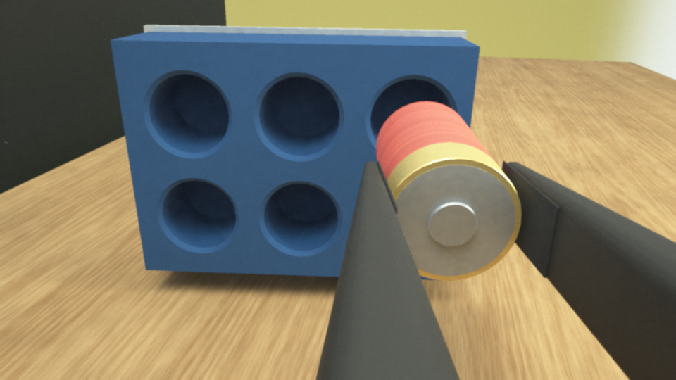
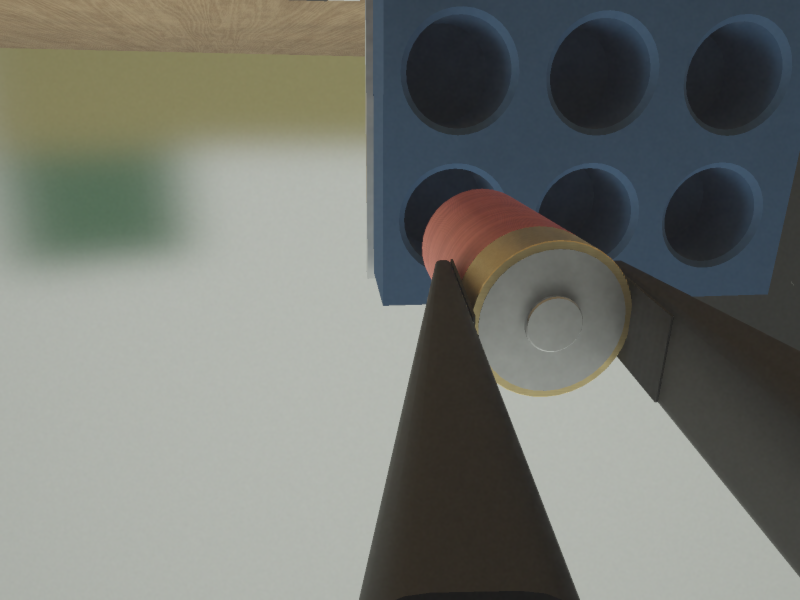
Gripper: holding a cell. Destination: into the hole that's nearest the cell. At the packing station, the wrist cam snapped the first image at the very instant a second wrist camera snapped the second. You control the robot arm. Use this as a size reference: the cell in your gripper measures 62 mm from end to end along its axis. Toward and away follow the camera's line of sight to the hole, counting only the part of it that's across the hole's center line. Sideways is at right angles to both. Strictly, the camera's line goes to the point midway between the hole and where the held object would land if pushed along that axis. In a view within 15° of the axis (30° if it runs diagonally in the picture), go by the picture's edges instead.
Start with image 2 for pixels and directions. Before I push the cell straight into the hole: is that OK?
Yes. It's lined up and straight, so push it straight in.
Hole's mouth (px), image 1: (411, 121)
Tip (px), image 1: (422, 147)
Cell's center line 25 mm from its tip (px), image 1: (432, 171)
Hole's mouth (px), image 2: (454, 220)
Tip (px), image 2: (478, 245)
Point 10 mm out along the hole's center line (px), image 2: (460, 226)
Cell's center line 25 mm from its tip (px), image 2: (502, 270)
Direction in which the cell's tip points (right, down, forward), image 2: [-0.12, -0.33, 0.94]
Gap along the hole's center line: 36.5 mm
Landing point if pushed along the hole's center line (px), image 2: (453, 219)
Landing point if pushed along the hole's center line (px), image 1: (412, 121)
